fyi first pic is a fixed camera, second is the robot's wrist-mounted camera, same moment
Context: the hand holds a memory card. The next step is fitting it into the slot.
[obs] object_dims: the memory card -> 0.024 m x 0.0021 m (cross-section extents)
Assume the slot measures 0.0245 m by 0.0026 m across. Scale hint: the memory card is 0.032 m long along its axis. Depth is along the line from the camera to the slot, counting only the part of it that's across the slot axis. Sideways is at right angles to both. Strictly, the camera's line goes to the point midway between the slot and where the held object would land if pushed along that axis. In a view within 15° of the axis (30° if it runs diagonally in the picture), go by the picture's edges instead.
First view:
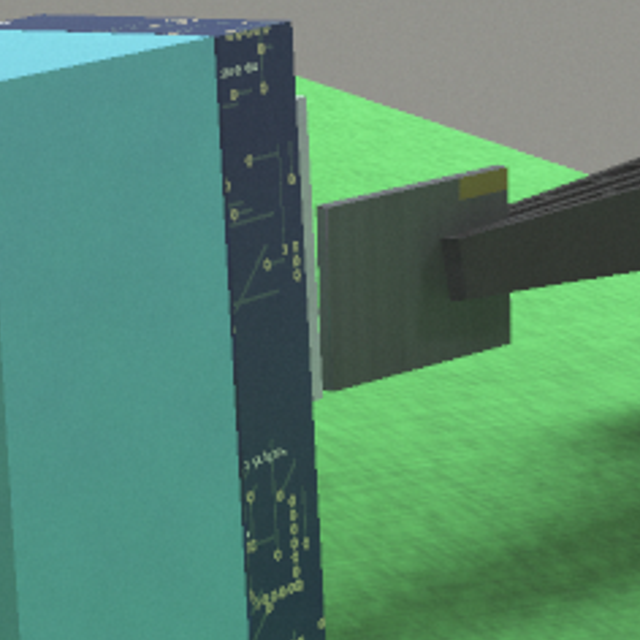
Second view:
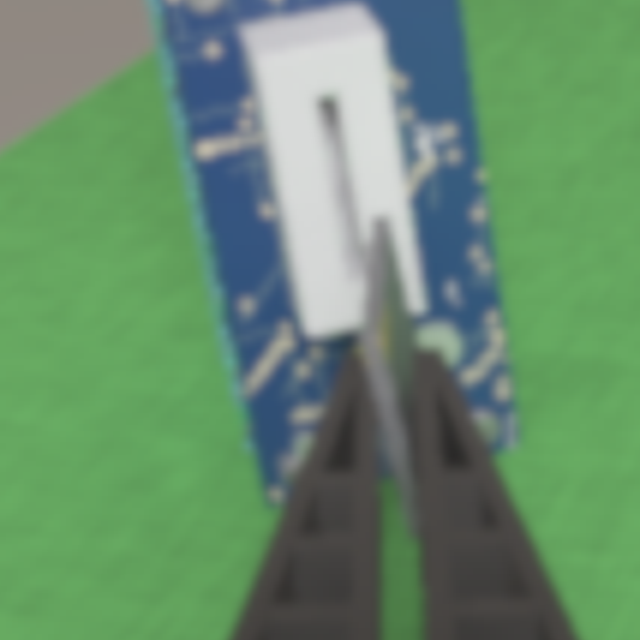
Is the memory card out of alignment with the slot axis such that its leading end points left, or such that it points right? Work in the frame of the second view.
right
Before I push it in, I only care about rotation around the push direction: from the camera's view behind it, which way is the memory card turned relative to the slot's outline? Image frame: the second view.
Counterclockwise
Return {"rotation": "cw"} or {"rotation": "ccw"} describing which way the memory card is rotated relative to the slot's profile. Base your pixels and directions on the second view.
{"rotation": "ccw"}
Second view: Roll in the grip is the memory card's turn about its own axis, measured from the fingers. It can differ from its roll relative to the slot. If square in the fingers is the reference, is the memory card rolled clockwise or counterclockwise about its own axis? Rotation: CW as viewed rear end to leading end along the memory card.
counterclockwise
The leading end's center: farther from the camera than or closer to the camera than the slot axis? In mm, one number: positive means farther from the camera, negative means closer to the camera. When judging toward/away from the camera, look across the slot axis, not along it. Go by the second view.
10.3
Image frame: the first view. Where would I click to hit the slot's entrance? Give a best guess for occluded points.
[266, 243]
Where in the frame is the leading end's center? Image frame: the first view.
[323, 299]
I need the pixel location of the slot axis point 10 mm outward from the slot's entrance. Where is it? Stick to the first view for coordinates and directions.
[313, 229]
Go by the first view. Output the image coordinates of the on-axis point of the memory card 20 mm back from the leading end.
[438, 270]
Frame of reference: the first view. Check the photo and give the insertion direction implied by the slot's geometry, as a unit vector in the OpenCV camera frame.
[-0.55, 0.12, -0.83]
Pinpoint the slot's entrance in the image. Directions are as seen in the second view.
[343, 191]
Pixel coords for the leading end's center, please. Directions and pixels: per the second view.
[402, 307]
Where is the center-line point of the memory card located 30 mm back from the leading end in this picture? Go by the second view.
[395, 431]
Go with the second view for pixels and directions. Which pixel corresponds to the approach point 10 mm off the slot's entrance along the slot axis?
[359, 220]
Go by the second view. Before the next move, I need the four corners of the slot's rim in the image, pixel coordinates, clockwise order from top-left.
[316, 99], [338, 94], [369, 278], [349, 283]
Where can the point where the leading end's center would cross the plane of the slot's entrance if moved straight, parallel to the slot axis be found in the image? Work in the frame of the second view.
[377, 259]
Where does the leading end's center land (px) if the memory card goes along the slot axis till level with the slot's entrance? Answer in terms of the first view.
[252, 322]
